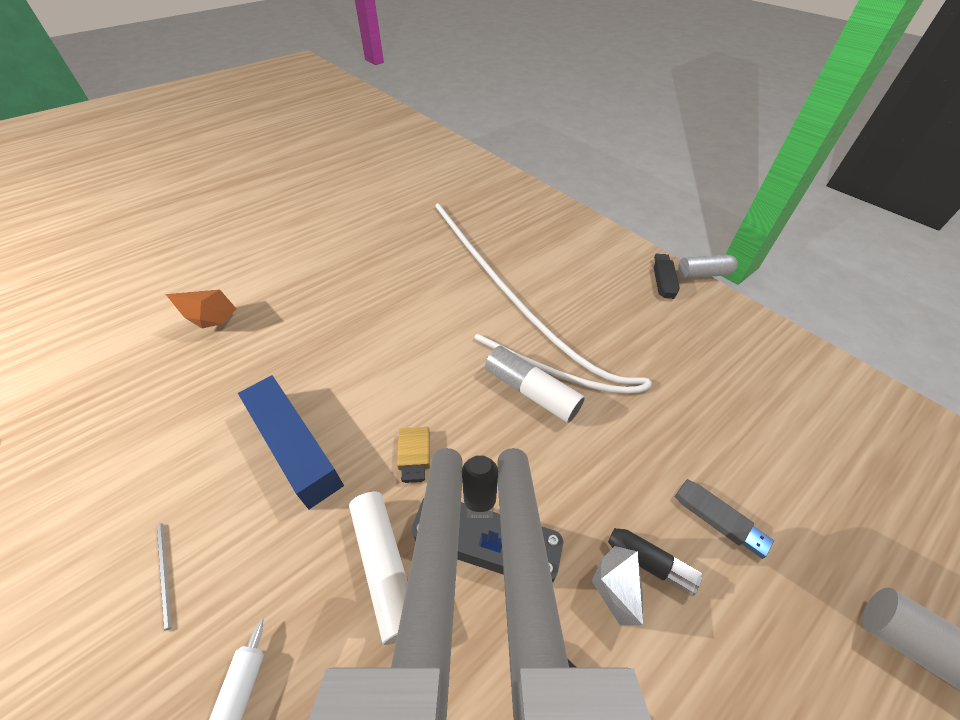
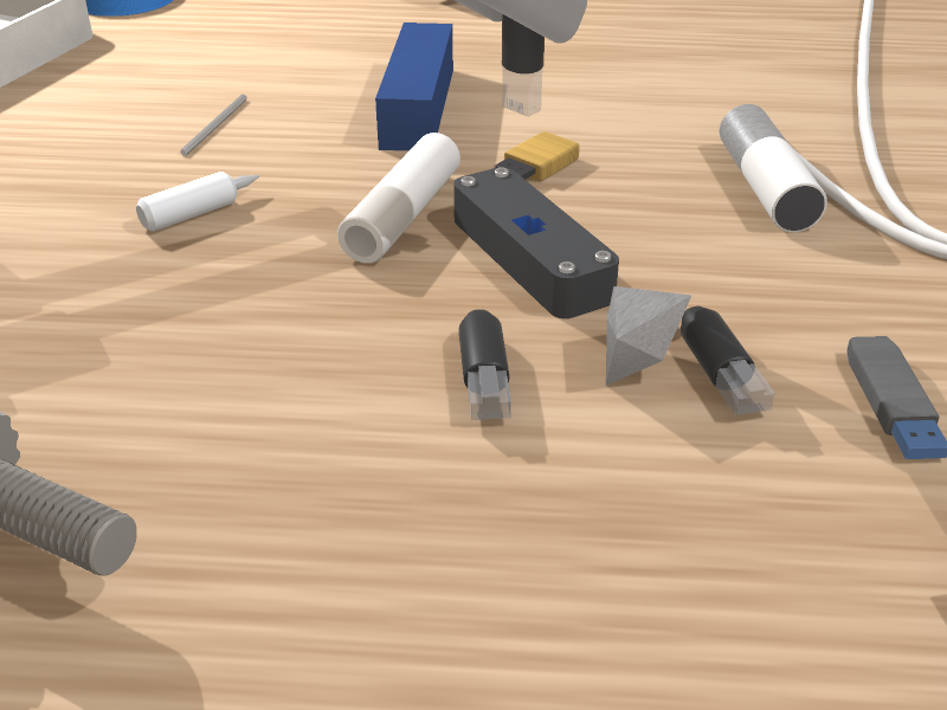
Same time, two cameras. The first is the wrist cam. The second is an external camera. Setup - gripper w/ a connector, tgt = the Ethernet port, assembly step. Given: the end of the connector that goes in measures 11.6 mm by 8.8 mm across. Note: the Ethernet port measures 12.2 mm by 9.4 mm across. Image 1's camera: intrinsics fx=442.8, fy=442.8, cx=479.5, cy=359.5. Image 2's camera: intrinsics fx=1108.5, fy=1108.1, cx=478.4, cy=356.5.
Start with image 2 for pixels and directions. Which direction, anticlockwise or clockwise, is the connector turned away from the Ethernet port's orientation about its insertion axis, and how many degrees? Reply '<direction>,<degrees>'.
anticlockwise,17.1
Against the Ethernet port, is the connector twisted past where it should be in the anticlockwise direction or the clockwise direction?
anticlockwise
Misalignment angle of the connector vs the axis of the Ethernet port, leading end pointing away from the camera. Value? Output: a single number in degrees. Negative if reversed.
0.0
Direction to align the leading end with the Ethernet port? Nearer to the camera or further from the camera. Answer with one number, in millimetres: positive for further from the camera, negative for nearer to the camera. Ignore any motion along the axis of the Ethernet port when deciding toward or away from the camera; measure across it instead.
-5
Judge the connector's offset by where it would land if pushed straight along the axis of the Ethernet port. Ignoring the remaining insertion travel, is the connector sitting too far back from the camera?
Yes.
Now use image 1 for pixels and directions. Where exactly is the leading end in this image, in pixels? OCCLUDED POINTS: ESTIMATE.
(479,511)
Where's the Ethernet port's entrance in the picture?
(491,542)
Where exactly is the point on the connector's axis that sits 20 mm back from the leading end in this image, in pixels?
(479,493)
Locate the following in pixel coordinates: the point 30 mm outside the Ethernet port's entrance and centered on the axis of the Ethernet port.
(492,522)
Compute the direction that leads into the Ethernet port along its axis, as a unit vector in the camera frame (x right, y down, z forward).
[0.00, 0.63, 0.77]
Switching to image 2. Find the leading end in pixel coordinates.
(521,109)
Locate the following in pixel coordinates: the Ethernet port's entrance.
(528,225)
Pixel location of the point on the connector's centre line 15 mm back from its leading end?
(522,66)
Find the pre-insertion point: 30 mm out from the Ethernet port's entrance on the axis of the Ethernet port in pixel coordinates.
(530,147)
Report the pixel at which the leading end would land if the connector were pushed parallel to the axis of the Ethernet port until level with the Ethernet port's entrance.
(518,217)
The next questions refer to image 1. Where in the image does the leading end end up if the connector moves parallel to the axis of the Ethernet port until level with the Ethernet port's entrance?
(479,540)
